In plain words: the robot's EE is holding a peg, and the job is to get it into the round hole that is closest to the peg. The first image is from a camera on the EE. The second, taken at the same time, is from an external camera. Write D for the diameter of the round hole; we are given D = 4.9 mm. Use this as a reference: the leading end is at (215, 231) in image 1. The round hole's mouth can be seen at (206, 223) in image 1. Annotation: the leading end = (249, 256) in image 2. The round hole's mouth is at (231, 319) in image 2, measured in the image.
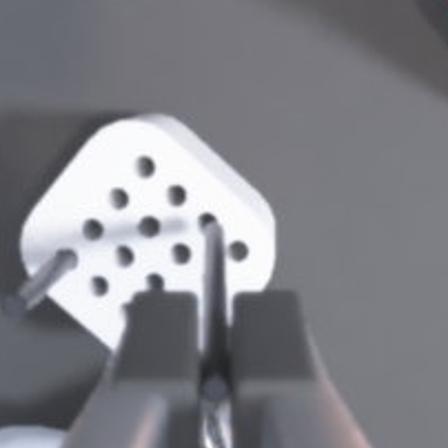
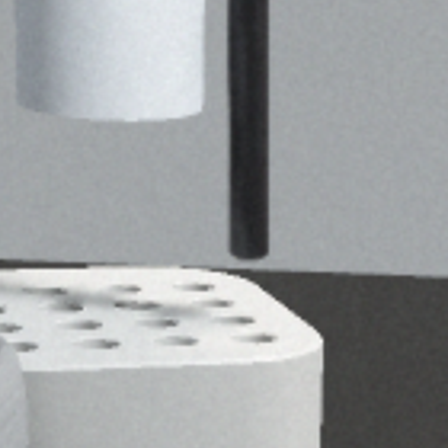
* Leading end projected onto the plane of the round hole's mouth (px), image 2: (247, 322)
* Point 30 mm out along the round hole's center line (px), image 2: (237, 46)
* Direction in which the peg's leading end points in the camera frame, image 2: [-0.07, 0.90, 0.44]
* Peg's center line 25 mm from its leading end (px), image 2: (248, 32)
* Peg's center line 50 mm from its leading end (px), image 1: (215, 337)

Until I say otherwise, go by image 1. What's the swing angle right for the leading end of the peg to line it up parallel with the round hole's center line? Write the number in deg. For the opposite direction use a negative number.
4

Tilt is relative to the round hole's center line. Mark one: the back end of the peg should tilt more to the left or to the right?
left
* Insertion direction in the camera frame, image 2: [-0.07, 0.96, 0.29]

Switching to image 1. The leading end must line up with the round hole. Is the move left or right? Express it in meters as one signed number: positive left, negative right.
0.0022

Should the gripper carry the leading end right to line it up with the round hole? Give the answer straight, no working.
No
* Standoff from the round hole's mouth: 0.0075 m
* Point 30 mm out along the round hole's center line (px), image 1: (193, 251)
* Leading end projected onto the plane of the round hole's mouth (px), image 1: (217, 225)

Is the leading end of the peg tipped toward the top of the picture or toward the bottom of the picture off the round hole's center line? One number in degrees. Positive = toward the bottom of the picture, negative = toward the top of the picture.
-9

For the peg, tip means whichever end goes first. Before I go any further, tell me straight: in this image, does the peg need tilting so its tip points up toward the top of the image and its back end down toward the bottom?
No

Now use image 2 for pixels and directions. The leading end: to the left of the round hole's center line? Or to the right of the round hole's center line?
Right

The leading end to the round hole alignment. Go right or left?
Left
